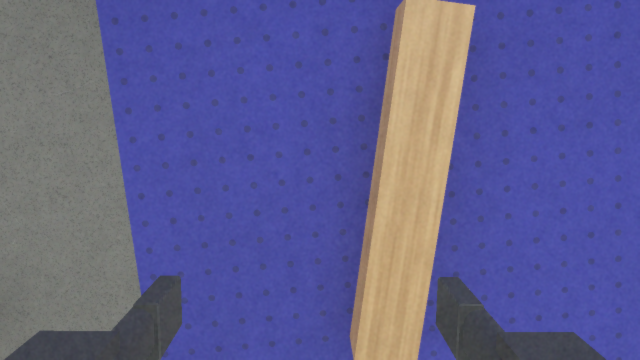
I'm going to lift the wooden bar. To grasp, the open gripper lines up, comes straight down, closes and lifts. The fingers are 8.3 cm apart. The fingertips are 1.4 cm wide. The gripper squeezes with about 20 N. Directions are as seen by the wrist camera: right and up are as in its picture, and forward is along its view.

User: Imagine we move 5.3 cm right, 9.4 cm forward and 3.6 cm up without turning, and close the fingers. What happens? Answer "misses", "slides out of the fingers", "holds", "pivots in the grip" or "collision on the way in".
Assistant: misses

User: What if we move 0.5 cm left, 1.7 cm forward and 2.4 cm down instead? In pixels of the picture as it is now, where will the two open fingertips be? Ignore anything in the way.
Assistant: [182, 356] and [412, 356]

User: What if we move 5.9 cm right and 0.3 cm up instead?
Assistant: [362, 291] and [615, 292]

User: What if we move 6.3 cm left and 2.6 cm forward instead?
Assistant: [36, 283] and [256, 284]

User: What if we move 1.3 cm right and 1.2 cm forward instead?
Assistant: [228, 291] and [464, 292]
